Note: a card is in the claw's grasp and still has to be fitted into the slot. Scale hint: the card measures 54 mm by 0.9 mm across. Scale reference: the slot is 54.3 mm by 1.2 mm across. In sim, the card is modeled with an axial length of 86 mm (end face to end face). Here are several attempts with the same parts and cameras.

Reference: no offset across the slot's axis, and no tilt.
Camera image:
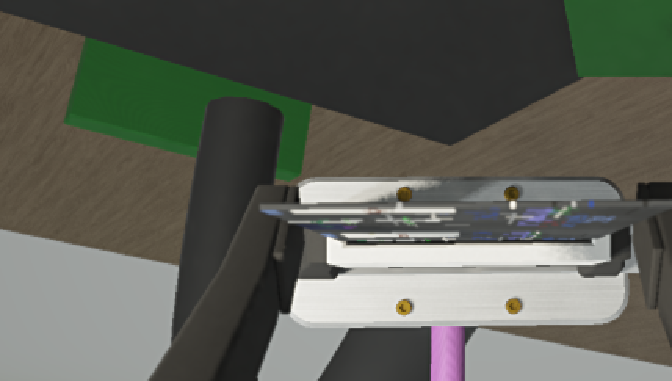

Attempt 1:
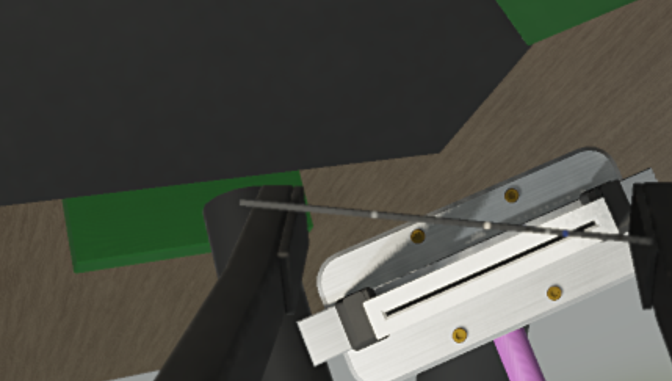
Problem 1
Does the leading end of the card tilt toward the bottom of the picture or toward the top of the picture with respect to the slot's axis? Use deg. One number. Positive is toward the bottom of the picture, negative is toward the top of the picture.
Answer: -1.8
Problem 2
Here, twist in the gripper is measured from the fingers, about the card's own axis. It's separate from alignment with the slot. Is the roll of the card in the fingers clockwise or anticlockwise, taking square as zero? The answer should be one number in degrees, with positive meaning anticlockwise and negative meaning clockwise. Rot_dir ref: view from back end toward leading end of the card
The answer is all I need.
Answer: -6.0
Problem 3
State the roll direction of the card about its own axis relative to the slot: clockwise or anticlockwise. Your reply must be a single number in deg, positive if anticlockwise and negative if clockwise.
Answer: -29.0
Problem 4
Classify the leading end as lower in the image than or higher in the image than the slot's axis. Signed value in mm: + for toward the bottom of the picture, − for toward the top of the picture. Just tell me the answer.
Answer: -9.3
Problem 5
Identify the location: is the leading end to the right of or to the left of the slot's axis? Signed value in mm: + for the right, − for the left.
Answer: 0.1
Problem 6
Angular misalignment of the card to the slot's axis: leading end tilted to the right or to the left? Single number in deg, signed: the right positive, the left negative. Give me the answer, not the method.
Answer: 2.6
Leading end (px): [489, 223]
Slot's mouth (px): [491, 267]

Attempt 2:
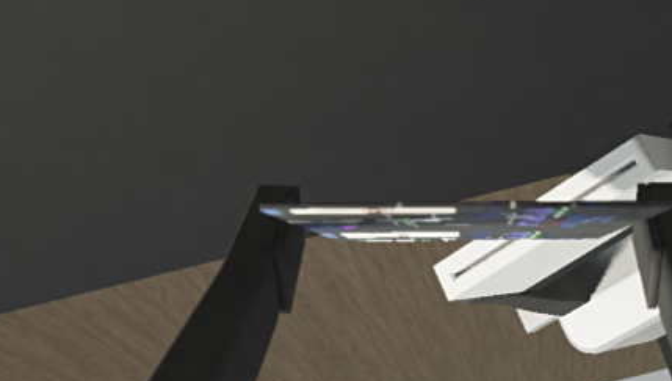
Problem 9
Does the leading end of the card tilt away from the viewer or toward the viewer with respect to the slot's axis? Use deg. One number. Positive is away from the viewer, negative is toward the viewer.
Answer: 32.5
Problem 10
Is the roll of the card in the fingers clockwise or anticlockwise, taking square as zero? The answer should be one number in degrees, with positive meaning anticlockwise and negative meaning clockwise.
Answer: 0.0
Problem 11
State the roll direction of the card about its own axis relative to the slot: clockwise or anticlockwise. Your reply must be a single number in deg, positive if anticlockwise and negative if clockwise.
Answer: -27.3
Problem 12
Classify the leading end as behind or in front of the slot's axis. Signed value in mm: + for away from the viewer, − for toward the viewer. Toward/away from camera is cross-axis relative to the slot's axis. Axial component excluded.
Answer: 2.6
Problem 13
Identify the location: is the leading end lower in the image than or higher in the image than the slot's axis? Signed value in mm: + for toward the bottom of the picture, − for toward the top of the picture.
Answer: 3.5
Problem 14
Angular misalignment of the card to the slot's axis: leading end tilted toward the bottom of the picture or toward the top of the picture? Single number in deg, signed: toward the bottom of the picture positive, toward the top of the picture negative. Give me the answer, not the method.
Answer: 3.4
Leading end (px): [469, 238]
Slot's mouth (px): [539, 220]

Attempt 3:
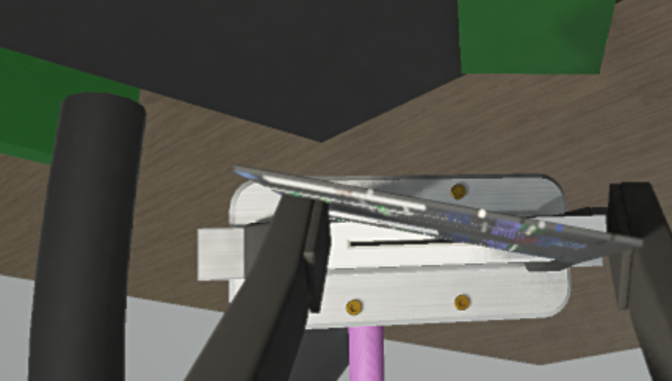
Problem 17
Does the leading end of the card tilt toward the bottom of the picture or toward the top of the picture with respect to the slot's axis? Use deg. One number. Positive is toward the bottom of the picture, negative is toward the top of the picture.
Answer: 0.1
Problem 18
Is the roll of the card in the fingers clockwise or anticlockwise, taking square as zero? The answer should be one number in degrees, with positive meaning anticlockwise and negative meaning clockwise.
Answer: -10.9
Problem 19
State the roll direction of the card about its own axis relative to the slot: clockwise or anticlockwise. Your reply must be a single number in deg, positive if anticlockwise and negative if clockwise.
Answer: -12.6
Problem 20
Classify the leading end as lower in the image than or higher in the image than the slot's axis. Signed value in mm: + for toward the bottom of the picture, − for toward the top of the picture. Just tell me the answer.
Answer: 0.4
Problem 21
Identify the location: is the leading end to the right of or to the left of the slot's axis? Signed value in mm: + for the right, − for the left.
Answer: -7.1
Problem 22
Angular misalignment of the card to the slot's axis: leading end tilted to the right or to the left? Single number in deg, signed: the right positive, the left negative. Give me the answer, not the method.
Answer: 9.8
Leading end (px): [450, 238]
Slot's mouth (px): [472, 239]

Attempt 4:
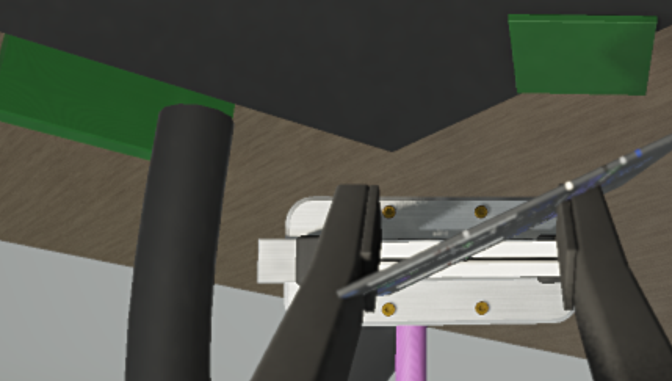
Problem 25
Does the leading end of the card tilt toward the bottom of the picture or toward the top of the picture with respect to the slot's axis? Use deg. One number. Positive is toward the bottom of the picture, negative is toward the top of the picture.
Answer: 0.4
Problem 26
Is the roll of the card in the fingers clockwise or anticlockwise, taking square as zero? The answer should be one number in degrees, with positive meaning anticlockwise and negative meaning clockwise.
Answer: 24.5
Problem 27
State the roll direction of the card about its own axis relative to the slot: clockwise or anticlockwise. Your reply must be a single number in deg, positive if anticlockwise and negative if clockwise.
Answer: 24.5
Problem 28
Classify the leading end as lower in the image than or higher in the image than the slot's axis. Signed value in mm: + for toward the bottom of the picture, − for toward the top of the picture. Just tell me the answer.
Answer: -2.7
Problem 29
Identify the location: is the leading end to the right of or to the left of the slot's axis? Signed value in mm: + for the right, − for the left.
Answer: 2.5
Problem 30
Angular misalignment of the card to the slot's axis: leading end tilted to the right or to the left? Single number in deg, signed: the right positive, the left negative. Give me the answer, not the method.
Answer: 4.9
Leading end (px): [506, 238]
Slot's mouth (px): [467, 259]

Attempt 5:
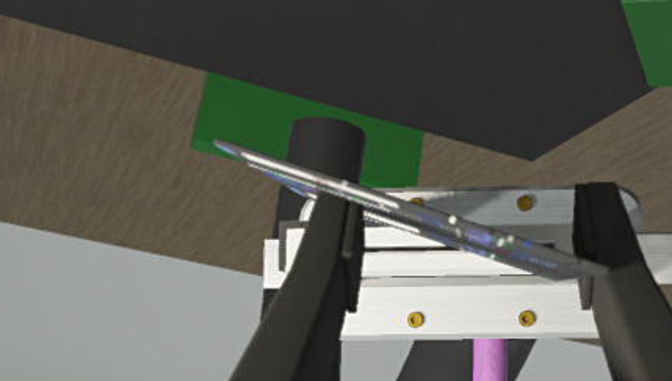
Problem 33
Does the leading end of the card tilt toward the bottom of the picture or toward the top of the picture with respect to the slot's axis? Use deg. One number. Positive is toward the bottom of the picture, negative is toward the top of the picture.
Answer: -1.1
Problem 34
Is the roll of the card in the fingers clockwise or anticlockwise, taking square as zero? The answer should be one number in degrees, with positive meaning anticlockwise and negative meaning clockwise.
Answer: -18.7
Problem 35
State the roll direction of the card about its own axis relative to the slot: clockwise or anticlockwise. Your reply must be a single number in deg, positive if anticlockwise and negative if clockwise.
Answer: -18.7
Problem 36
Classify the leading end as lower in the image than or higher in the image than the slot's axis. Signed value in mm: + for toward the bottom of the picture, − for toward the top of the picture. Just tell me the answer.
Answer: -1.6
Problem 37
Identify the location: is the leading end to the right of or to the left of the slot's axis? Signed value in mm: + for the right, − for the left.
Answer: 2.1
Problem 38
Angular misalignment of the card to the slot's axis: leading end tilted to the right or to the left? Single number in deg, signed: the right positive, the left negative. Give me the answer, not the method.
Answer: -7.2
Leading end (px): [433, 238]
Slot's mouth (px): [427, 248]

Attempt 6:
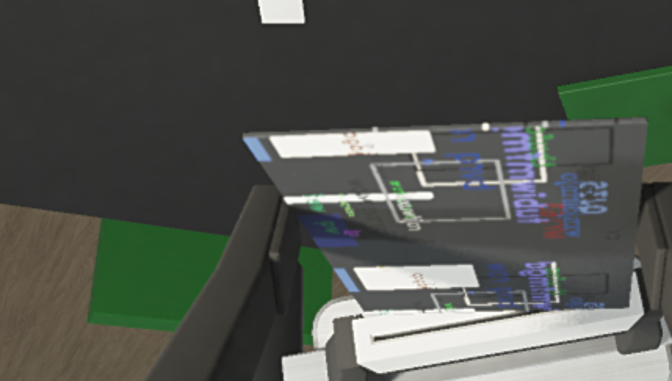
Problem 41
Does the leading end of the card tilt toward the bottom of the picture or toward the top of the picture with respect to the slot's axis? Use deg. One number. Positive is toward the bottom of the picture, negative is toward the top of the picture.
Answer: 9.4
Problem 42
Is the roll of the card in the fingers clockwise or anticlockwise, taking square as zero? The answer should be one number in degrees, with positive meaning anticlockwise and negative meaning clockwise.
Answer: -0.9
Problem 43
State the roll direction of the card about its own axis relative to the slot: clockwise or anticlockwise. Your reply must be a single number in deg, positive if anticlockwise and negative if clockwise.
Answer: -8.9
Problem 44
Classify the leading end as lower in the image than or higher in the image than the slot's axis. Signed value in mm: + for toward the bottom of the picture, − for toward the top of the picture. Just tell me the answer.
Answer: -0.1
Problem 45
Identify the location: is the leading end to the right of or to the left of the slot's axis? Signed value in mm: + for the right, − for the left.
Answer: 0.0
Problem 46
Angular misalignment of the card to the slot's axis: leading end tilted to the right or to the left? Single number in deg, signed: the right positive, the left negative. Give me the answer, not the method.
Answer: 3.5
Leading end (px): [496, 309]
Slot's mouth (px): [497, 317]

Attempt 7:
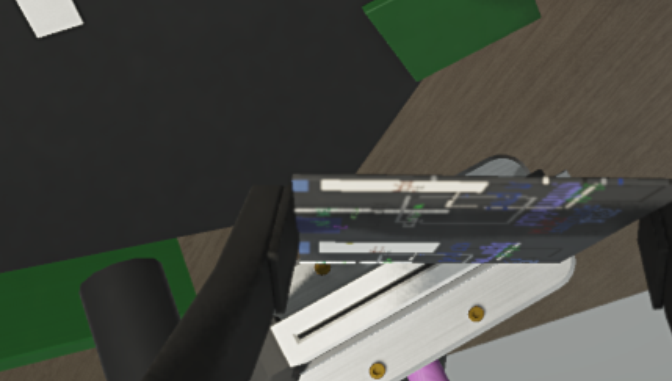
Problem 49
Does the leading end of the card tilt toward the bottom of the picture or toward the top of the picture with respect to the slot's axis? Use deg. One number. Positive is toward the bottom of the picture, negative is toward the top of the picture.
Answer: 3.4
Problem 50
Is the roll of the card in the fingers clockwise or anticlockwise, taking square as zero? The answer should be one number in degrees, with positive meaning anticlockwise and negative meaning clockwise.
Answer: 0.4
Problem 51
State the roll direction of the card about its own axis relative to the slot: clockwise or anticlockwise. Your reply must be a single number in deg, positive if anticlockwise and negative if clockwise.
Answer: -28.6
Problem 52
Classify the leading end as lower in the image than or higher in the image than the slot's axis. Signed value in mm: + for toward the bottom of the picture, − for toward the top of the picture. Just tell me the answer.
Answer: -2.1
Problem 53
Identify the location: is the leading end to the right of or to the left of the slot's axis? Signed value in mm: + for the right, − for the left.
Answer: 3.9
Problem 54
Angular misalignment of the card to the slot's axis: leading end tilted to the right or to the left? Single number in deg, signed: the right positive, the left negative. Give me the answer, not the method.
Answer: -5.0
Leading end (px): [432, 261]
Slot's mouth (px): [413, 273]
